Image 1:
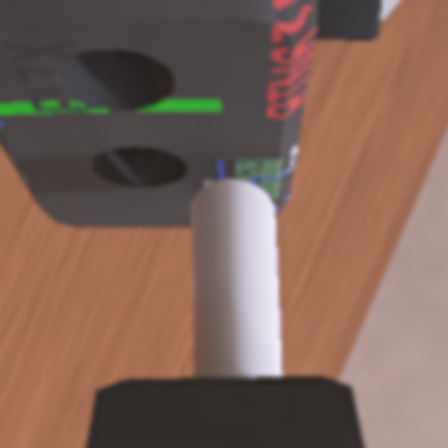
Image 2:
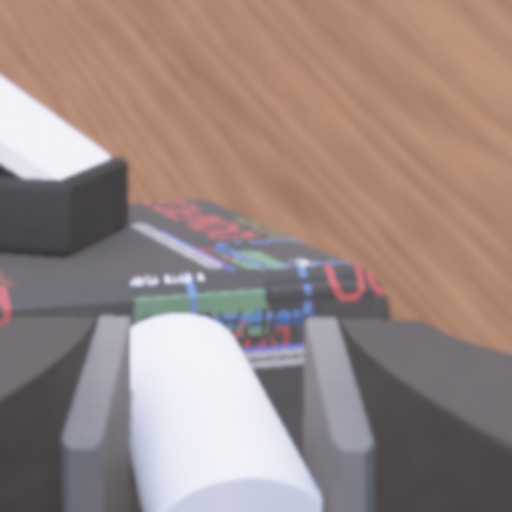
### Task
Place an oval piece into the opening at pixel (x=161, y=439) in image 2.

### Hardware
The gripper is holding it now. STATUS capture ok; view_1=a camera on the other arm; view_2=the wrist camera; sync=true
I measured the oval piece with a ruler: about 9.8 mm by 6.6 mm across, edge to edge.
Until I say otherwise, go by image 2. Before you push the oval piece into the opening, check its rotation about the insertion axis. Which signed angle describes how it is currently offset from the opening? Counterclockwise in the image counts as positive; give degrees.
+5°
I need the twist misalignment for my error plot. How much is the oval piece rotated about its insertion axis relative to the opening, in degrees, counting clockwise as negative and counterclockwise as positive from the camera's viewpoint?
5°
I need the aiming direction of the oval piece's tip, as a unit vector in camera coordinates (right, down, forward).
[-0.09, -0.13, 0.99]
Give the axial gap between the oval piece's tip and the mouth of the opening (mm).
3.6
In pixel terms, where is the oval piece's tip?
(173, 356)
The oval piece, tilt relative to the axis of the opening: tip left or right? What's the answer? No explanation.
Right
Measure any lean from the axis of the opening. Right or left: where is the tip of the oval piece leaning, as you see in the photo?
right
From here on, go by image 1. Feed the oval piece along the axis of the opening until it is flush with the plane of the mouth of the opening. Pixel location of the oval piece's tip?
(233, 167)
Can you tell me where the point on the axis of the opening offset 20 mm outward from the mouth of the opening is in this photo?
(133, 408)
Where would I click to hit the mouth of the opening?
(139, 168)
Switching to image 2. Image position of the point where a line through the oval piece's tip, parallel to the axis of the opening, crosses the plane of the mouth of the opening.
(157, 345)
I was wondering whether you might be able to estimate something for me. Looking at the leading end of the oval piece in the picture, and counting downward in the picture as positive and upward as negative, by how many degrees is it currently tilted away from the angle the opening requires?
+2°
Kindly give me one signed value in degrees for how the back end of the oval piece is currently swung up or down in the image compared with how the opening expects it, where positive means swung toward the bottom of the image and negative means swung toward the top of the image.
-2°
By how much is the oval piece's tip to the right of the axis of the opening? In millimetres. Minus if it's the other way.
-0.3
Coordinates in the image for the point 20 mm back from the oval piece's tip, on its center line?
(198, 421)
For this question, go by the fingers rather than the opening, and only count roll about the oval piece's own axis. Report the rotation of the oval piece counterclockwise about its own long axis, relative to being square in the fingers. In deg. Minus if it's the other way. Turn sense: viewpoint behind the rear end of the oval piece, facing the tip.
5
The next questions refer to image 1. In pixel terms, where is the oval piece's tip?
(232, 209)
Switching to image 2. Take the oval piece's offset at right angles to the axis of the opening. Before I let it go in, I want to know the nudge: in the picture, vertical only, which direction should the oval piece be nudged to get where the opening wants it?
Down
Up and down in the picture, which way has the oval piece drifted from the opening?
Up
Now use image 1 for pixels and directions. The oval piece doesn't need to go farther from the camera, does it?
Yes, it does.
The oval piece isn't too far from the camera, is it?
No, it isn't.
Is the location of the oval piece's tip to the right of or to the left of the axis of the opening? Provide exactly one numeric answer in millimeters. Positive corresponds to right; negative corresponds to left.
7.6
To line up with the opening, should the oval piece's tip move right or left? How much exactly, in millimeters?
7.6 mm left
